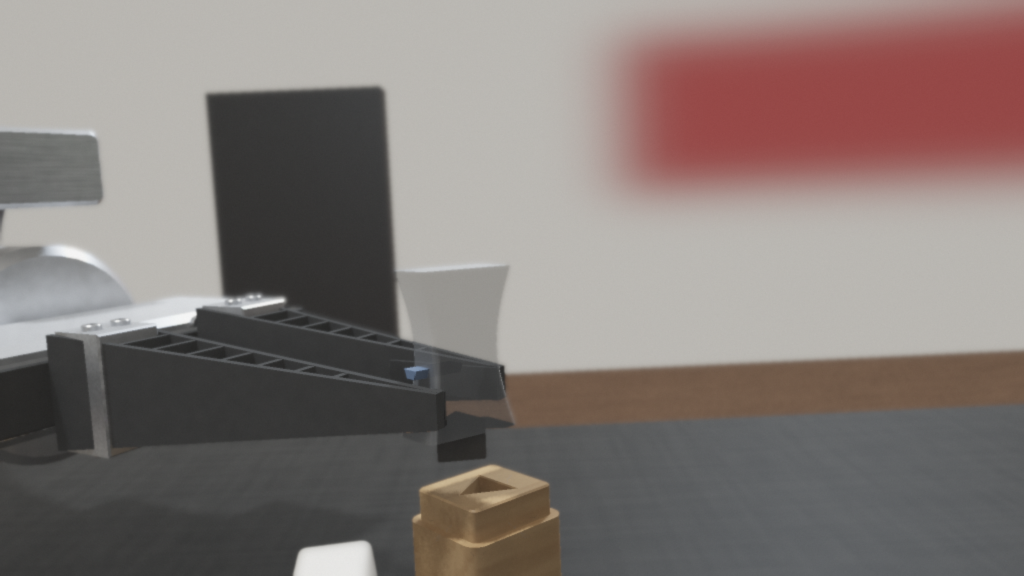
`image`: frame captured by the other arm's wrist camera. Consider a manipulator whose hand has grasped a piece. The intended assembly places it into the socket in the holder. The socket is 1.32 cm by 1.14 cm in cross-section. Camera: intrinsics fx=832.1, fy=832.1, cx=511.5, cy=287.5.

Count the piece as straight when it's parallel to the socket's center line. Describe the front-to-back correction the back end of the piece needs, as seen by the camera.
Leaning toward the camera
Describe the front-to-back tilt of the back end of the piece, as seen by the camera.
Leaning away from the camera
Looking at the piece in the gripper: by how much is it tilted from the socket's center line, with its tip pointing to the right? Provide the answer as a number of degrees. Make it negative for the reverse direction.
-1
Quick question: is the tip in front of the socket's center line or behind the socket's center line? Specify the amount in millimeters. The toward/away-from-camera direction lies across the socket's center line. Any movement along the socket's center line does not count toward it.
0.5 mm in front
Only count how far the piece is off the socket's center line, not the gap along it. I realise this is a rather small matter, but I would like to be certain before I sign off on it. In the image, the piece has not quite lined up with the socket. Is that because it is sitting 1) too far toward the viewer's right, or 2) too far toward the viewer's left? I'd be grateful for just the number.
2
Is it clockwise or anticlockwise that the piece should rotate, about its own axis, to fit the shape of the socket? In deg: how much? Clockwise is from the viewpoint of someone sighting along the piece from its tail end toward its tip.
2° anticlockwise
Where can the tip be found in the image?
[460, 457]
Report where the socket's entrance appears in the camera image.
[484, 485]
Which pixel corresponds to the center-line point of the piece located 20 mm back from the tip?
[457, 370]
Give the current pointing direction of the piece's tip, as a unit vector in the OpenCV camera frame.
[0.03, 1.00, 0.09]
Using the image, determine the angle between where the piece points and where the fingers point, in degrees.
89
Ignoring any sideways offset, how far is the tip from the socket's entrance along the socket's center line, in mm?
7.3 mm
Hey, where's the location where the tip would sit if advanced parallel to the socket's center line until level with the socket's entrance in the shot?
[462, 488]
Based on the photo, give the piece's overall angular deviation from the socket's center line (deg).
2
